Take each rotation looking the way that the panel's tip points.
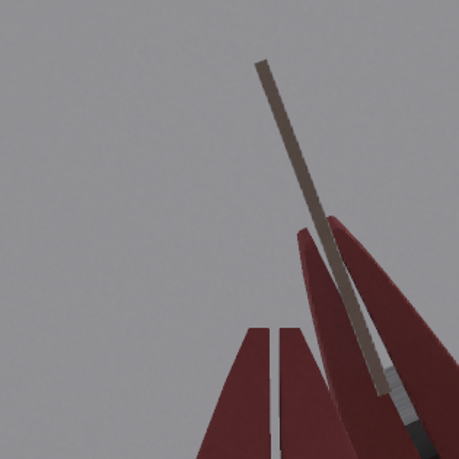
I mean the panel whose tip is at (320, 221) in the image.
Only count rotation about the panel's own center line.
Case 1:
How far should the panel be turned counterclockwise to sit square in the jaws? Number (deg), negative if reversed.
-5.9
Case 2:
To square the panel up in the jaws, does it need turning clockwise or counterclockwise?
clockwise
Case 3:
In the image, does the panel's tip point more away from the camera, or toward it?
toward
